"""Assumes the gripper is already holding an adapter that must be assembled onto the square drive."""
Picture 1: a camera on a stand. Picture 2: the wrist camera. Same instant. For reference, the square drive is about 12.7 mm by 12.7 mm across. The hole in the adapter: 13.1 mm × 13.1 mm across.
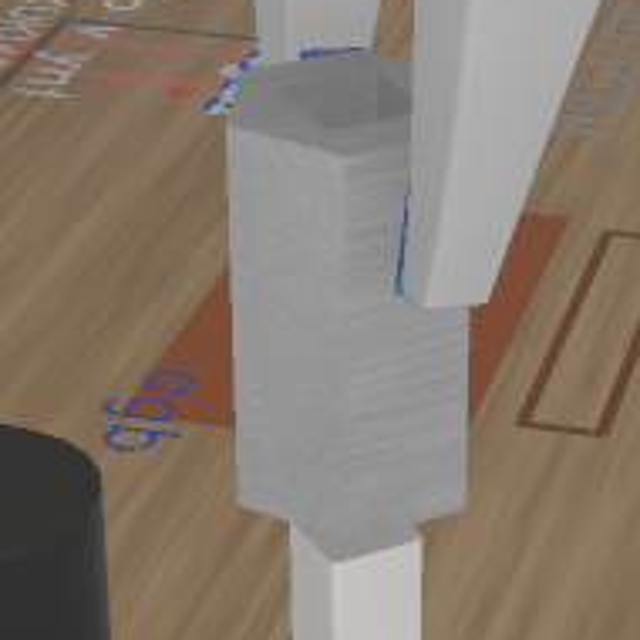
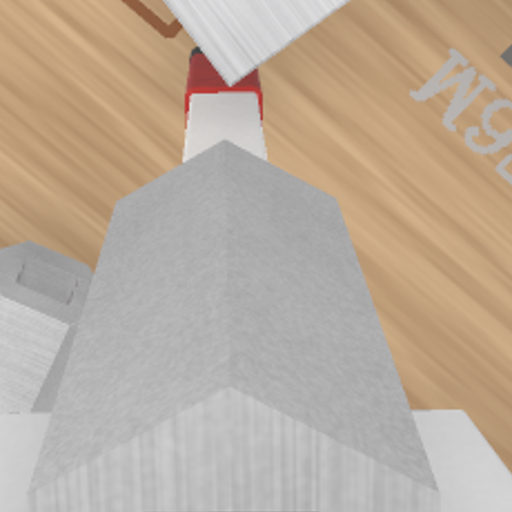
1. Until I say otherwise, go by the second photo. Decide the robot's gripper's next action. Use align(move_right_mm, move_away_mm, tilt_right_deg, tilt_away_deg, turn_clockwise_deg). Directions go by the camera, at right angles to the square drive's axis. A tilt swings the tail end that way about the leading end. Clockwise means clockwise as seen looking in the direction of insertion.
align(0.0, 0.0, 0, 0, 0)
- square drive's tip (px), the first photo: (355, 527)
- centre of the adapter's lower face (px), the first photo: (355, 475)
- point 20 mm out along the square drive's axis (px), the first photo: (354, 386)
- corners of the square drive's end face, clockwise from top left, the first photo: (287, 516), (377, 491), (424, 538), (332, 564)
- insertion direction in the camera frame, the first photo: [-0.03, 0.88, 0.48]
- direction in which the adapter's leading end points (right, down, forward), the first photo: [-0.03, 0.88, 0.48]
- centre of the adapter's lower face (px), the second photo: (227, 258)
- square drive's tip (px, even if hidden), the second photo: (226, 232)
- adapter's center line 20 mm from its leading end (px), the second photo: (228, 347)
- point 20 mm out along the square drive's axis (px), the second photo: (228, 309)
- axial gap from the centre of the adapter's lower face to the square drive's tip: 7.5 mm
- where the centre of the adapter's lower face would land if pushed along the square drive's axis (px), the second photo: (226, 232)
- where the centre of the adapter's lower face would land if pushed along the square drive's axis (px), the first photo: (355, 527)
